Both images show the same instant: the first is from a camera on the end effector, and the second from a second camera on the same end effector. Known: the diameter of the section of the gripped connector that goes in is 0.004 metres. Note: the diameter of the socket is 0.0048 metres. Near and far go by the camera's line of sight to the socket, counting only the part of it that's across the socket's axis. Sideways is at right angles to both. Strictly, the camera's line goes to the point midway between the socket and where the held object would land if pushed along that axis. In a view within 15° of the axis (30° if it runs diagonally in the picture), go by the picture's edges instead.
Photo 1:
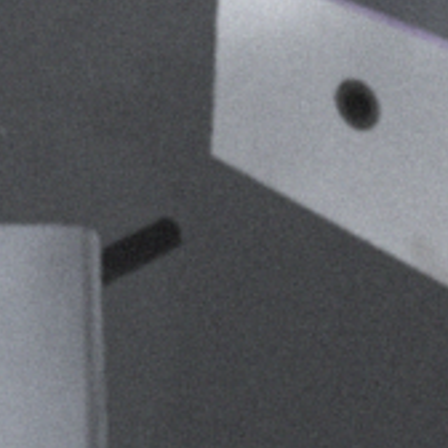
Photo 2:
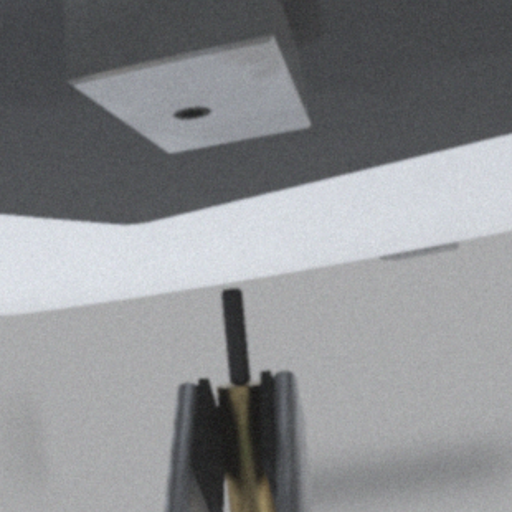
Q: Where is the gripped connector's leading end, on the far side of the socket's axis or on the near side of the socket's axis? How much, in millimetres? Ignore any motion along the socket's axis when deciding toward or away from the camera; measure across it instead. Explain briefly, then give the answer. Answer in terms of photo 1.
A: Photo 1: leading end at [173, 231], socket at [357, 104]
Photo 2: leading end at [231, 288], socket at [192, 113]
Let g be the gap along the axis, d the offset away from photo 1's camera, and s the offset downward in photo 1
s ≈ 2.3 mm
In photo 1 it looks 25.7 mm out along the axis: 0.69 g + 0.73 d - 0.01 s = 25.7
In photo 2 it looks 3.1 mm across the axis (right is positive): 0.86 d + 0.5 s = 3.1
Solving: g = 34.9 mm, d = 2.3 mm
Answer: 2.3 mm to the far side
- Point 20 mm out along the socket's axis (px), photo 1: [260, 159]
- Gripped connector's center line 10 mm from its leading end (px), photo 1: [109, 264]
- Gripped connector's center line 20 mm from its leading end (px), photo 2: [241, 394]
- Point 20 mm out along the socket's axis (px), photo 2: [204, 212]
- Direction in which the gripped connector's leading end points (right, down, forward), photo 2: [-0.10, -0.98, 0.18]
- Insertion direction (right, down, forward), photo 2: [-0.14, -0.97, 0.19]
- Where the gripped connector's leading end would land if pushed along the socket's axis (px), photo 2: [207, 109]
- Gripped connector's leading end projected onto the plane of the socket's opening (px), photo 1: [355, 125]
